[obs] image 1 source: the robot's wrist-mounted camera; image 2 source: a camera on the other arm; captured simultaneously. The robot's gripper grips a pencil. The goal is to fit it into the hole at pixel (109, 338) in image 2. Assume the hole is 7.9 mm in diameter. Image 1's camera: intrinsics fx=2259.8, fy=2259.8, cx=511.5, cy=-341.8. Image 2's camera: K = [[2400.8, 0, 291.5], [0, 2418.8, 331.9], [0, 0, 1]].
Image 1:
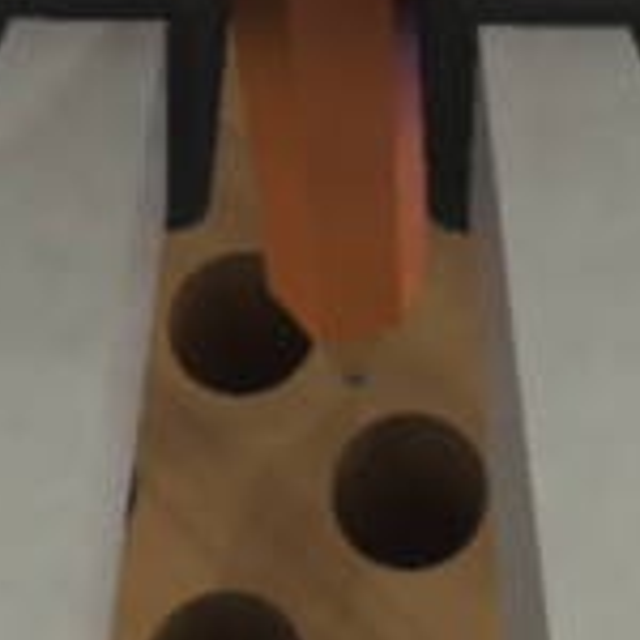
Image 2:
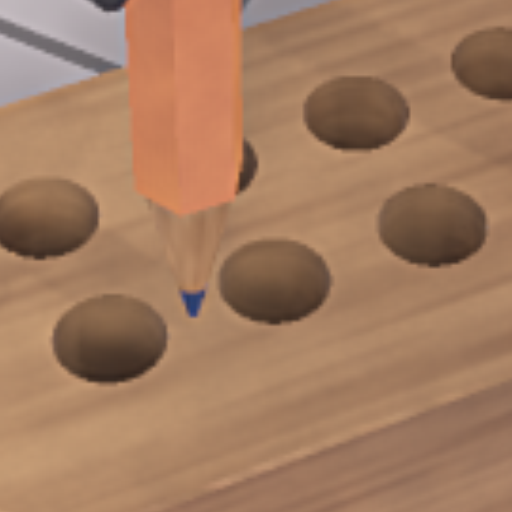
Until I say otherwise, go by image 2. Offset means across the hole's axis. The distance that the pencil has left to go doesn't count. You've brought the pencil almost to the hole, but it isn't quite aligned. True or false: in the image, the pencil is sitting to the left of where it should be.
False
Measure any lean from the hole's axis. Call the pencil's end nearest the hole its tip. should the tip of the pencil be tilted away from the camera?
yes
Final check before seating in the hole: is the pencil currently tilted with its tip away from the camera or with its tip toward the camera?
It is tilted with its tip 2° toward the camera.
